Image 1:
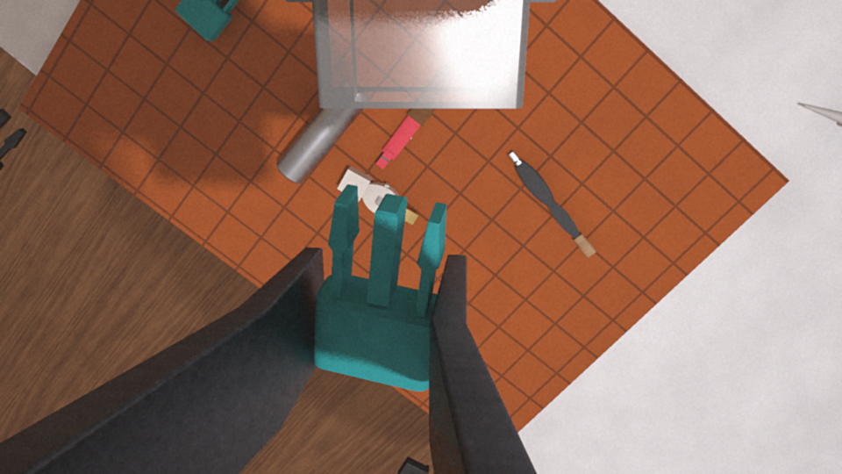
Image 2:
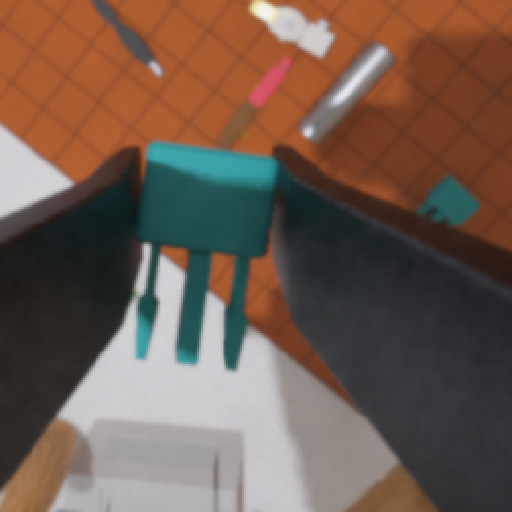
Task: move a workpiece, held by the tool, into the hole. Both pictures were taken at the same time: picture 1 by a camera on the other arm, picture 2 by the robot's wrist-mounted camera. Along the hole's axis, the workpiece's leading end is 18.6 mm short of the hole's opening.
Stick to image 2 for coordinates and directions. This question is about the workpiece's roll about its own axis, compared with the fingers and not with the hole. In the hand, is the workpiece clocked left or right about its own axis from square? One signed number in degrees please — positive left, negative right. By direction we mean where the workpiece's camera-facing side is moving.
-4
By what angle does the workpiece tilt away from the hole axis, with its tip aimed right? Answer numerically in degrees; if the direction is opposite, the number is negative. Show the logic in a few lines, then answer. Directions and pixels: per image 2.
Tip at (185,358)
30 mm back along its center line: (206,198)
If it were straight, that would be at (185,199)
The difference has a component of 22.2 px right
At about 5.33 px/mm, that's 22.2 / 5.33 = 4.2 mm
Its back end leans asin(4.2 / 30) = 8° that way, so its tip points left
Answer: -8
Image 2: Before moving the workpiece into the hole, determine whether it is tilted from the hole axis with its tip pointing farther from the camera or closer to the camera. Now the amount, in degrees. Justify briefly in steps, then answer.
If it were straight, the workpiece would be seen about 65° from end-on
It's seen about 72° from end-on
Its back end leans 72 - 65 = 7° farther from the camera, so its tip points closer to the camera
Answer: closer, 7 degrees
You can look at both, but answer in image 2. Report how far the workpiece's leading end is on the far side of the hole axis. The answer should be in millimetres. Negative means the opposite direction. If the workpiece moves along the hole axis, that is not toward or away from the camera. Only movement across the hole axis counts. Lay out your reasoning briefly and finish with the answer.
Image 2: tip at (185,358), hole at (159,450)
Image 1: tip at (391,203), hole at (420,96)
Let g be the gap along the axis, d the offset away from image 2's camera, and s the offset to the right in image 2
s ≈ 4.9 mm
In image 2 it looks 14.7 mm out along the axis: 0.85 g + 0.53 d - 0.01 s = 14.7
In image 1 it looks 18.4 mm out along the axis: 0.98 g - 0.19 d - 0.04 s = 18.4
Solving: g = 18.6 mm, d = -2.0 mm
Answer: -2.0
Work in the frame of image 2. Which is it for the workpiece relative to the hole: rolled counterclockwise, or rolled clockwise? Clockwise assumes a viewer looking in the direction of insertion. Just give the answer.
counterclockwise
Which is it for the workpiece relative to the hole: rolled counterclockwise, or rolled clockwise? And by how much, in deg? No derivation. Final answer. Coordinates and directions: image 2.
counterclockwise, 11 degrees
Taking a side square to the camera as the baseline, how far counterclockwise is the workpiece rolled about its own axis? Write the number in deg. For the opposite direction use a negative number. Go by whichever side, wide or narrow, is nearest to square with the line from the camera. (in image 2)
4
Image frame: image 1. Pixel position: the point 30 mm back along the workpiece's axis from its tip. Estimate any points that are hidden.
(378,332)
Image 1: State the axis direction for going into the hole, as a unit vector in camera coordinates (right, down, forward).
[0.00, -0.91, -0.41]
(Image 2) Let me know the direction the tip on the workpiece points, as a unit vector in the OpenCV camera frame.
[-0.13, 0.99, -0.07]
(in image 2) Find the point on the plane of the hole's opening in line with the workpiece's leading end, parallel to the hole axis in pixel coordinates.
(185,455)
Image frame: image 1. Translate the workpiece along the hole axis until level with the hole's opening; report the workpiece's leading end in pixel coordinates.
(389,97)
